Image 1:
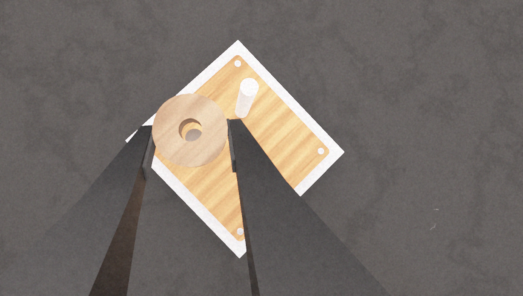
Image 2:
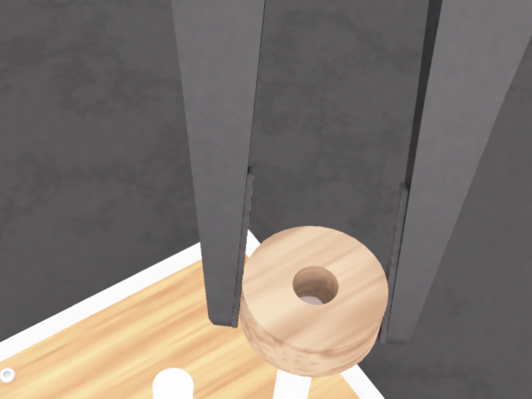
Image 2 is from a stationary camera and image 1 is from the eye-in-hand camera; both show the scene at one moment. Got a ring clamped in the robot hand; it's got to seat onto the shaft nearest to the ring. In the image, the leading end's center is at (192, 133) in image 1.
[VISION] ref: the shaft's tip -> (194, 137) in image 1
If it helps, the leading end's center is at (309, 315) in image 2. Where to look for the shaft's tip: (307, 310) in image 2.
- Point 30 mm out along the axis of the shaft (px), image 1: (188, 129)
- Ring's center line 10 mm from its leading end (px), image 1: (190, 130)
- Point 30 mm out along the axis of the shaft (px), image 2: (322, 235)
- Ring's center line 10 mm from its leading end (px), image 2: (314, 291)
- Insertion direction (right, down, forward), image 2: [-0.07, 0.61, 0.79]
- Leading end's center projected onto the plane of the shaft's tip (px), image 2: (308, 318)
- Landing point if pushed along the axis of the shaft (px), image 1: (193, 133)
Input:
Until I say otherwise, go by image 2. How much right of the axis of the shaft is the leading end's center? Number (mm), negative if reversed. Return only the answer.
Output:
1
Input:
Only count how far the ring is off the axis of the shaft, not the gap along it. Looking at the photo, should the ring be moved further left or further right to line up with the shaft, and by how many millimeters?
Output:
Further left, 1 mm
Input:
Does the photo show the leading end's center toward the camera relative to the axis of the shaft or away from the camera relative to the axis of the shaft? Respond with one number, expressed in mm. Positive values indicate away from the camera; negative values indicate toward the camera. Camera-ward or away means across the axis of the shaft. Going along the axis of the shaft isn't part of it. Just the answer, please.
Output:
-2
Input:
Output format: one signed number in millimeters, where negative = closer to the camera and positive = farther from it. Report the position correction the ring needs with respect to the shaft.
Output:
2
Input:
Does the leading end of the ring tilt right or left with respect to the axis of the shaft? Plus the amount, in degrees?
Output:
0 deg
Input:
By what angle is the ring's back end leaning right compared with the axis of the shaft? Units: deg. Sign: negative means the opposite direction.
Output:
0
